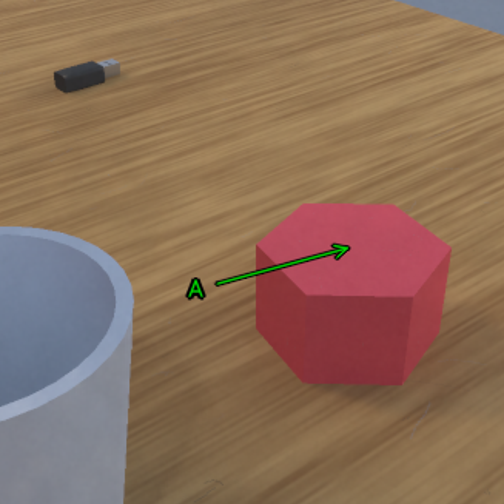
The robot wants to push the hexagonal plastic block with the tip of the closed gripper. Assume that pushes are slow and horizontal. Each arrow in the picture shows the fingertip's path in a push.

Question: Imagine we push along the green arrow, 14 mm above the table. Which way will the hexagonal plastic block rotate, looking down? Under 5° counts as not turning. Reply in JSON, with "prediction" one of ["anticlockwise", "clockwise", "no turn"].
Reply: {"prediction": "clockwise"}
